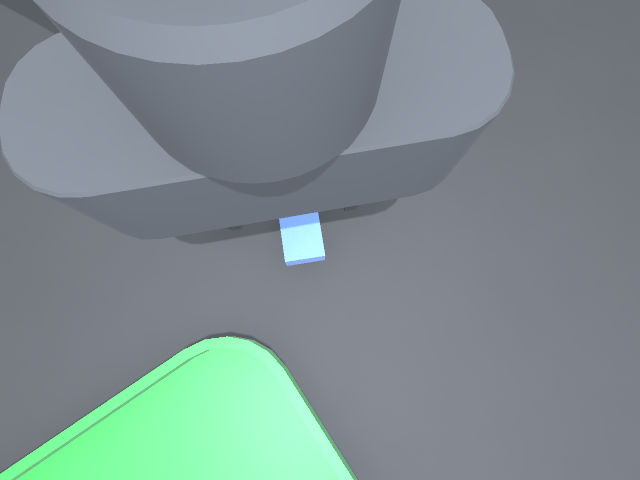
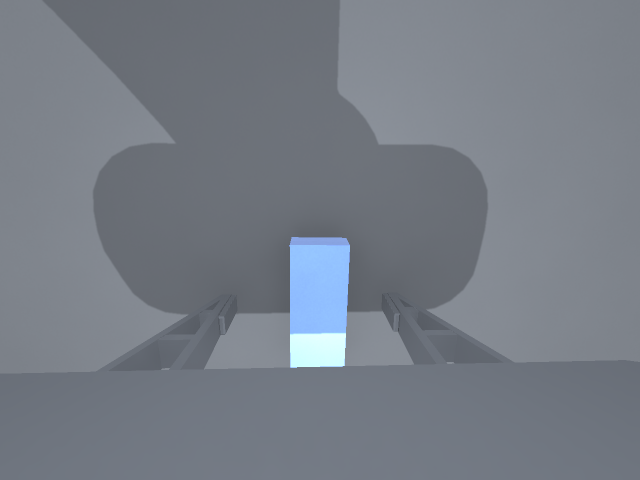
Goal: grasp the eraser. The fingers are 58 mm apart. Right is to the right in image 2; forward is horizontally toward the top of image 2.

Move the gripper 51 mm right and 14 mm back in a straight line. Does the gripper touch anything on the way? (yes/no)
yes
